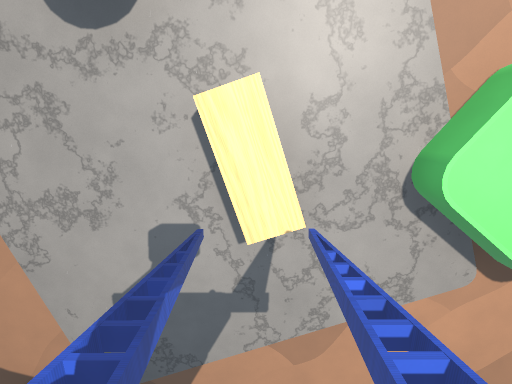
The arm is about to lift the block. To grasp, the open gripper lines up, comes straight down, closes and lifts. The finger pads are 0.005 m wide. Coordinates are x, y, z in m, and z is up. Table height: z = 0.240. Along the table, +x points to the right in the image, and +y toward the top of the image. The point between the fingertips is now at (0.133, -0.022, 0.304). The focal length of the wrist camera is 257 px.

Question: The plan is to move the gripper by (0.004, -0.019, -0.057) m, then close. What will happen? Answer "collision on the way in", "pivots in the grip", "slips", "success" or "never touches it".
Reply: slips
